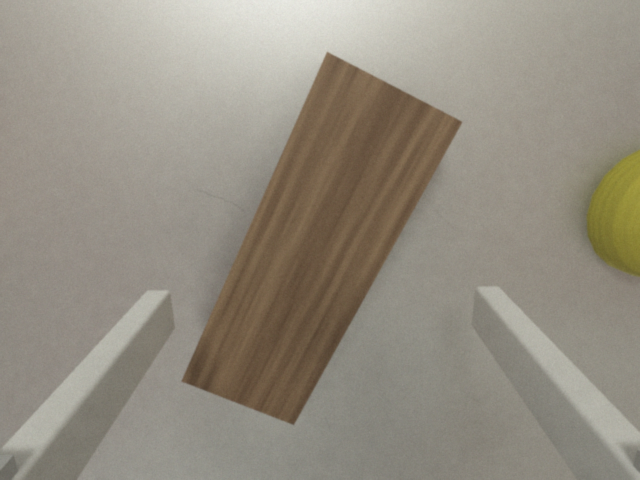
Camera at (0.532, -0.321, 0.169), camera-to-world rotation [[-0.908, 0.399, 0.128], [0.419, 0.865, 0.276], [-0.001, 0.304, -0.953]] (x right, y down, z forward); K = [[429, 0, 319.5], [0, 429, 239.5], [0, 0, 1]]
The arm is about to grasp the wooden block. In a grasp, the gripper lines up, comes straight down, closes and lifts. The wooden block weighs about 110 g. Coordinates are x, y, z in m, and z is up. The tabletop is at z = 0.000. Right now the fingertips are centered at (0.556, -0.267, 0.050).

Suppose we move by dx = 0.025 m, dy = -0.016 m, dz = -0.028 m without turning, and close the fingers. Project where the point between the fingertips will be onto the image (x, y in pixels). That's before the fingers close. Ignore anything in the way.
(242, 262)

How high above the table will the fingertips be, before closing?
0.022 m

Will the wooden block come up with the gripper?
No.

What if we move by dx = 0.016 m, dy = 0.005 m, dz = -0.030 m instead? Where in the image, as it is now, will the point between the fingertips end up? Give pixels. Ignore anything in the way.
(289, 297)

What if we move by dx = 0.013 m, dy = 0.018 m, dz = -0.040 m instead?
(312, 309)

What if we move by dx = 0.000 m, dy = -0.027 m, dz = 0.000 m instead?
(283, 228)

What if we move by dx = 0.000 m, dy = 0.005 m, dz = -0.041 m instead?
(327, 271)
